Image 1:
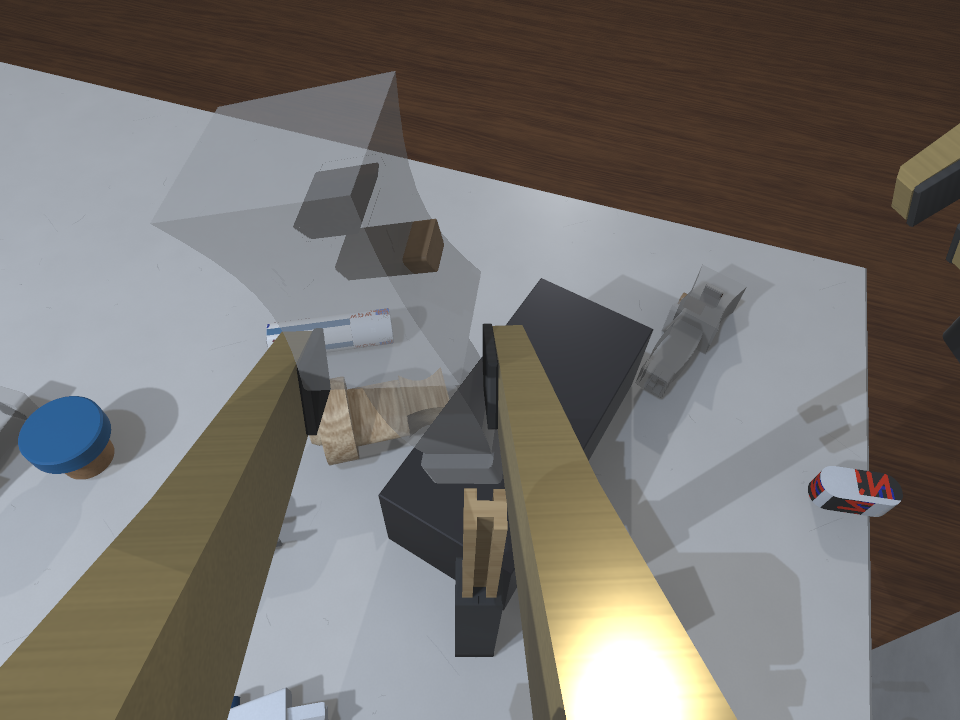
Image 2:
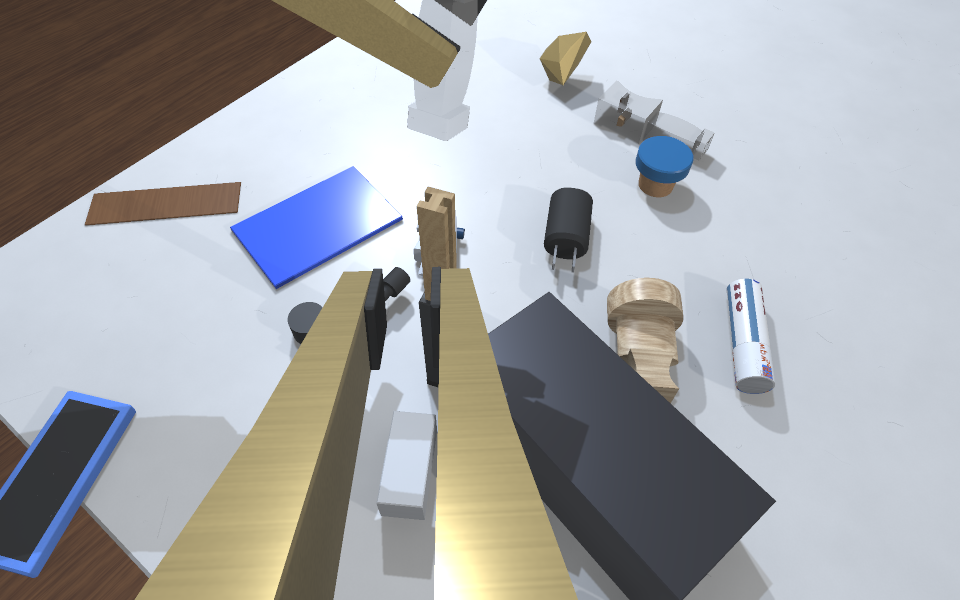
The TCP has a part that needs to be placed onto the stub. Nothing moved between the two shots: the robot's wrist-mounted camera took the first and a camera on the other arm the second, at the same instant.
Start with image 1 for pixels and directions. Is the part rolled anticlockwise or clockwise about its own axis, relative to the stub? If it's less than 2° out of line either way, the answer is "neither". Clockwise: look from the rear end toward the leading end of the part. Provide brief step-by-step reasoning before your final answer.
Across its leading end, its midline runs from (438, 451) to (506, 450)
Matched to the stub, that would run from (438, 455) to (506, 446)
So it's rolled about 8° clockwise
So: clockwise
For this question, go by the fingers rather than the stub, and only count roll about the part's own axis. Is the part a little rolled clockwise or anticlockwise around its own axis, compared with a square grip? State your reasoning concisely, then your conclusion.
Across its leading end, its midline runs from (438, 451) to (506, 450)
Square in the fingers, that would run from (438, 457) to (506, 444)
So it's rolled about 11° clockwise
So: clockwise
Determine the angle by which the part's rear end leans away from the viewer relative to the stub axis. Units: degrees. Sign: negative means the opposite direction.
0
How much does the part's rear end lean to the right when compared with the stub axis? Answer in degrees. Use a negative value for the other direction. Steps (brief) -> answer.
Leading end at (472, 451)
50 mm back along its center line: (387, 320)
If it were straight, that would be at (477, 316)
The difference has a component of 89.9 px to the left
At about 5.73 px/mm, that's 89.9 / 5.73 = 15.7 mm
Its rear end leans asin(15.7 / 50) = 18° that way, so its leading end points to the right
So: -18
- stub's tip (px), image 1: (485, 508)
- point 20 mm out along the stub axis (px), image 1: (488, 477)
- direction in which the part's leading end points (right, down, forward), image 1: [0.29, 0.57, 0.77]
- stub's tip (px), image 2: (435, 199)
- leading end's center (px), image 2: (437, 128)
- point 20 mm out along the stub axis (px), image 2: (433, 162)
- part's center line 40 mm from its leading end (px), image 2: (449, 10)
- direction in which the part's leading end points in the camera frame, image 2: [-0.14, 0.78, 0.61]
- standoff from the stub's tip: 32.8 mm
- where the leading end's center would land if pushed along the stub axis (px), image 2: (440, 192)
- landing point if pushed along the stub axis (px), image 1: (469, 506)
